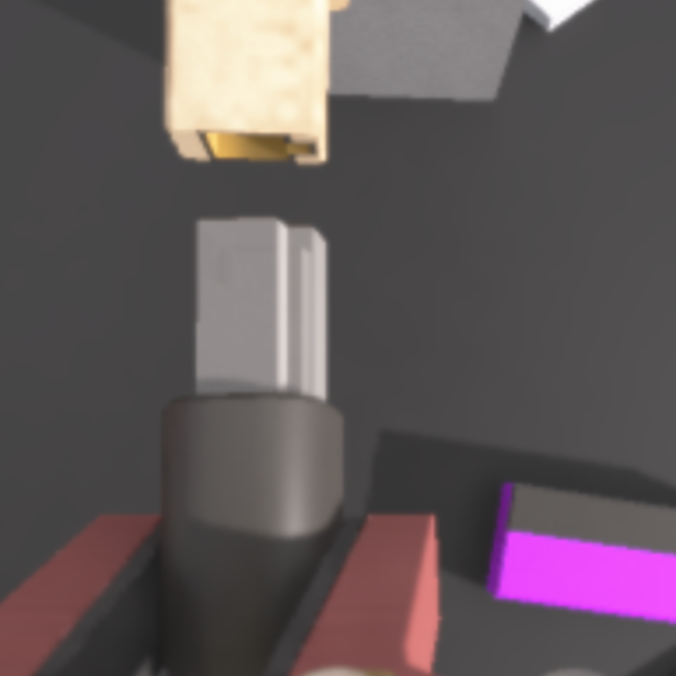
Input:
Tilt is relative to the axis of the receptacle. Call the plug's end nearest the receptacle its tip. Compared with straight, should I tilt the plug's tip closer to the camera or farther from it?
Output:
Closer to the camera.
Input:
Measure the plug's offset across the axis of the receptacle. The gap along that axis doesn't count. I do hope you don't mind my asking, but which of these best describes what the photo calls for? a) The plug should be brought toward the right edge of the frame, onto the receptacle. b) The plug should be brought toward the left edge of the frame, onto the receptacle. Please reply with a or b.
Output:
b
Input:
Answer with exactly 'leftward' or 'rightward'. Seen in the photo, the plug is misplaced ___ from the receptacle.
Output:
rightward
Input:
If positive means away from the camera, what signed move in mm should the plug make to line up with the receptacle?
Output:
+15.0 mm
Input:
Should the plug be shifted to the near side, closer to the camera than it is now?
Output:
No
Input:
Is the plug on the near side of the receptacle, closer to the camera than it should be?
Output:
Yes
